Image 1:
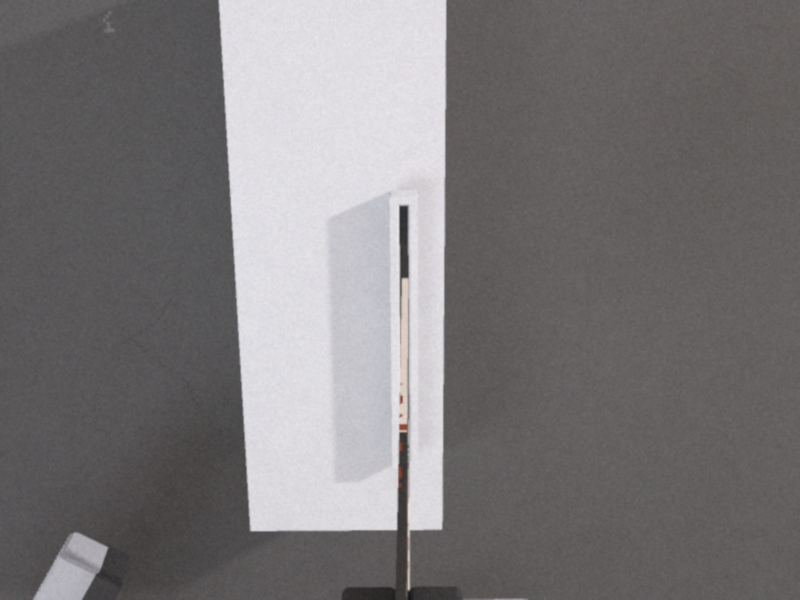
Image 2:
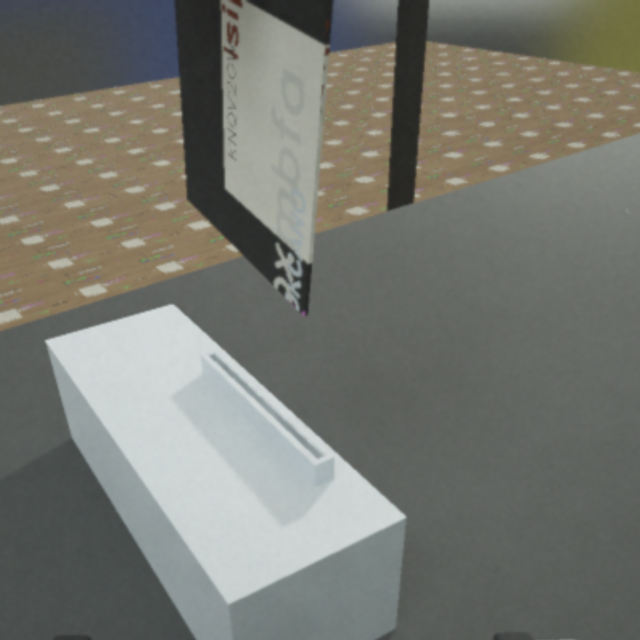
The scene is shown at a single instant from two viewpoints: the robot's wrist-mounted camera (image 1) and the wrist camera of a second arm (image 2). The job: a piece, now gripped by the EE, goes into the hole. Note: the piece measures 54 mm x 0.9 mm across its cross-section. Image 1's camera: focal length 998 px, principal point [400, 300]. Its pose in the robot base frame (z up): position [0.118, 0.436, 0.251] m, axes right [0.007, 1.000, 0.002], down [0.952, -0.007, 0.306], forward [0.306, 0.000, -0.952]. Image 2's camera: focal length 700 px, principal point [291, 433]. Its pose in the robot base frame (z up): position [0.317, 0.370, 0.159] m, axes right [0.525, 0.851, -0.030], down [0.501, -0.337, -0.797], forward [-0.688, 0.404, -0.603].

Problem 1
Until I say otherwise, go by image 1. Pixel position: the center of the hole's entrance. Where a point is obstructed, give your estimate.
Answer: [404, 338]
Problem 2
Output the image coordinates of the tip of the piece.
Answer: [406, 390]
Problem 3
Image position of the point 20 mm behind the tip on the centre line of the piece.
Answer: [405, 463]
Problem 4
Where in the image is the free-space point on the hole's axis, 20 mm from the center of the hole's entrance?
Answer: [405, 375]
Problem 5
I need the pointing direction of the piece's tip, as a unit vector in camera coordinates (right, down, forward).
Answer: [0.01, -0.46, 0.89]
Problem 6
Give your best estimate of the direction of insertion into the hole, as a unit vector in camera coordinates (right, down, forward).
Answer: [0.00, -0.31, 0.95]
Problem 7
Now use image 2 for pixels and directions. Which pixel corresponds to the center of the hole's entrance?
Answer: [260, 399]
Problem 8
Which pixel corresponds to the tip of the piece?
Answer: [241, 252]
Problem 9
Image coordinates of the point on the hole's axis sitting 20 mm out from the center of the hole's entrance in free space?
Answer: [255, 329]
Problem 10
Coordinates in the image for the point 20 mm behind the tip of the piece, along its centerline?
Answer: [241, 166]
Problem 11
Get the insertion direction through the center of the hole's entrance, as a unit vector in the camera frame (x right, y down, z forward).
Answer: [0.03, 0.80, 0.60]
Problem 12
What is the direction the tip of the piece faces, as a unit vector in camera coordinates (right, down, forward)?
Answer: [-0.05, 0.70, 0.72]
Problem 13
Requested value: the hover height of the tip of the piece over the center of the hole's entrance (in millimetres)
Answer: 37.4
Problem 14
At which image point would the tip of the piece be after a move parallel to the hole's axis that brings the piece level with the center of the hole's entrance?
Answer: [252, 391]
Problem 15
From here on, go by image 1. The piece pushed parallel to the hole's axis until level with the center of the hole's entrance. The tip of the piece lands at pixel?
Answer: [405, 317]
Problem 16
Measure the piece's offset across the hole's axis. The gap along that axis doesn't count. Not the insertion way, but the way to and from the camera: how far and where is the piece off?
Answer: 4.4 mm too close to the camera
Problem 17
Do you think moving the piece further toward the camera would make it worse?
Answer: Yes
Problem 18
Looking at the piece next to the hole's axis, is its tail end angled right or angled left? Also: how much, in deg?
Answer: 0.9° left
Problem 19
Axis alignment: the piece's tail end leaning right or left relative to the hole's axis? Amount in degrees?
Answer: 0.9° left
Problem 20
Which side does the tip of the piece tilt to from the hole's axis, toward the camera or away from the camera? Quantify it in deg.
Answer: 9.8° toward
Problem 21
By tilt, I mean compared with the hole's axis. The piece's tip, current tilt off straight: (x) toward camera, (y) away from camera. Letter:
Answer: x
